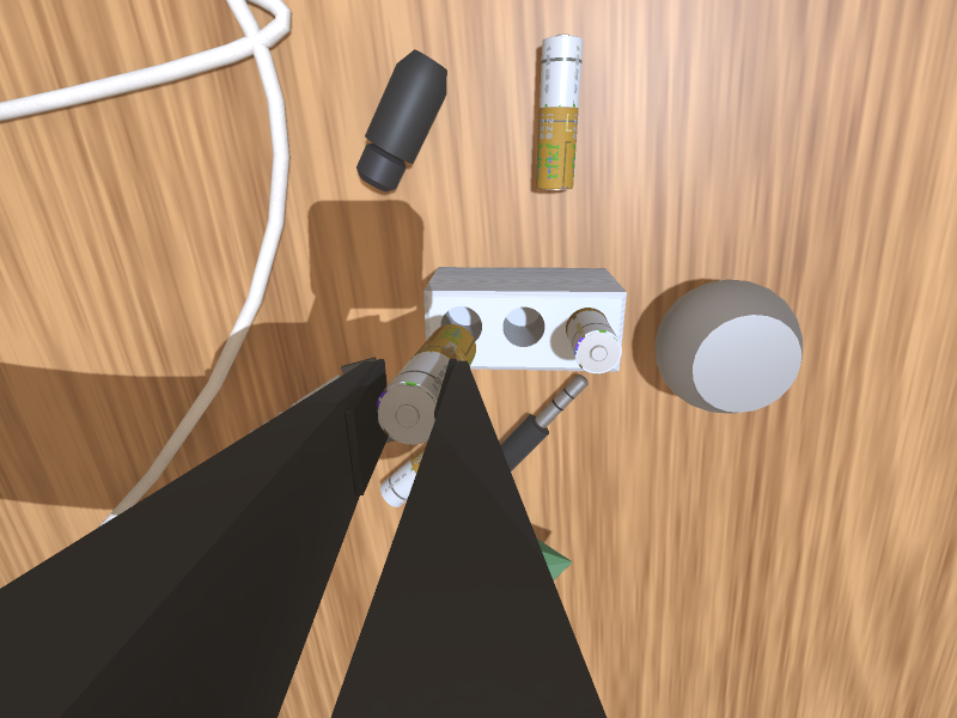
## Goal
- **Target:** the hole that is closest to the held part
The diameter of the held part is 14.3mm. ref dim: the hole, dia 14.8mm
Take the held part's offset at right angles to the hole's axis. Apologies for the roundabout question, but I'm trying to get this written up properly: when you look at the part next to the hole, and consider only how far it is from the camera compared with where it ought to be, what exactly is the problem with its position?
It's too close to the camera
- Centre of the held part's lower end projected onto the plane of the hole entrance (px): (461, 318)

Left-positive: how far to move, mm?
-0.9 mm

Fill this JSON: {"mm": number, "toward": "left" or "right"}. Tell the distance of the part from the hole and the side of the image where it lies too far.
{"mm": 0.9, "toward": "left"}
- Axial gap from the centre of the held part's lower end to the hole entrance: 29.8 mm

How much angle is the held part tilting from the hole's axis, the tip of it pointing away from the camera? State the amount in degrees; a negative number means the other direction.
2
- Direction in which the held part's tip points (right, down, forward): [0.14, -0.30, 0.94]
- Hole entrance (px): (461, 326)
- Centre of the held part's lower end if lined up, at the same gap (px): (453, 356)
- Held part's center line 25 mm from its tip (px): (434, 374)

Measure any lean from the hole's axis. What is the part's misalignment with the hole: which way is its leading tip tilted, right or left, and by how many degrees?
Right, 6 degrees

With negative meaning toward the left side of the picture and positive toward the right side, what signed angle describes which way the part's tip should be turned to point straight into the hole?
-6°
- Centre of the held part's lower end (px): (452, 347)
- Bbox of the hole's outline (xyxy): [440, 306, 482, 346]
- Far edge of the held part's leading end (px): (446, 368)
